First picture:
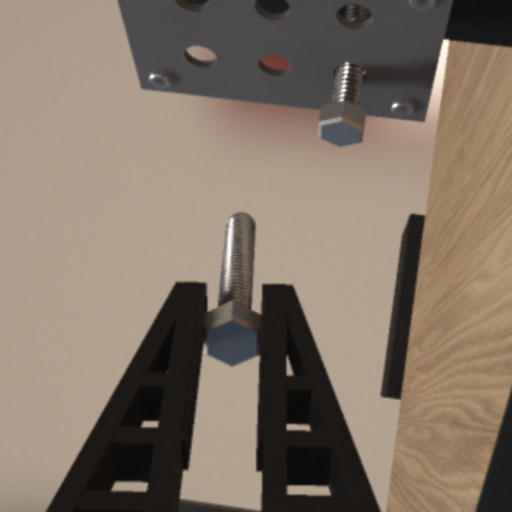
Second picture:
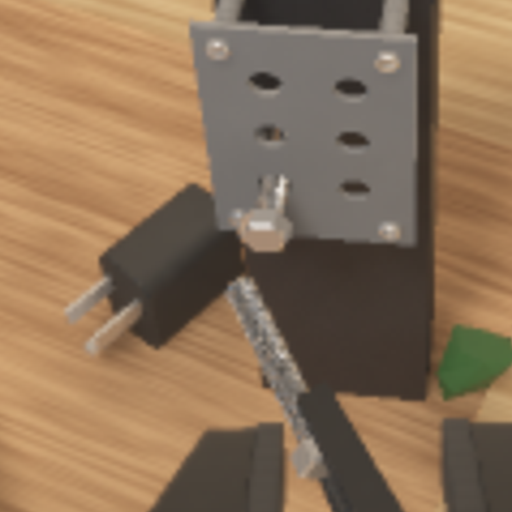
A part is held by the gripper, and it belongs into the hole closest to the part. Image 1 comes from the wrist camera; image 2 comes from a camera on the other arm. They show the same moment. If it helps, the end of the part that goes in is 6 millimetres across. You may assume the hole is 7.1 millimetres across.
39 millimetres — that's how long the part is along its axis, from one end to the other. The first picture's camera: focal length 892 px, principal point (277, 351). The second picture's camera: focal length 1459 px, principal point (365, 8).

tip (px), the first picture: (241, 224)
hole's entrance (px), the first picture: (274, 65)
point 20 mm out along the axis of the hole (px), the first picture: (259, 145)
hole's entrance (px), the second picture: (270, 136)
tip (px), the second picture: (239, 286)
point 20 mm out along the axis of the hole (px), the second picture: (253, 211)
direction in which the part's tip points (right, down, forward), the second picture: [-0.45, -0.71, 0.55]
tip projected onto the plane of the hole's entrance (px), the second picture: (272, 134)
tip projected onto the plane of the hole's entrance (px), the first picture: (271, 63)
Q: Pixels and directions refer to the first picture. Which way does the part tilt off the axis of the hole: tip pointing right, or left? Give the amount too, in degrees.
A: left, 3°
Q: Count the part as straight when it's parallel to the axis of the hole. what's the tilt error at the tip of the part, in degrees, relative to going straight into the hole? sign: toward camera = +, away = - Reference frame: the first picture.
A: -34°
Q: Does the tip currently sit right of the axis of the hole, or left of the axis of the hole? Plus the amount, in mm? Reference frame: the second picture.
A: 0 mm
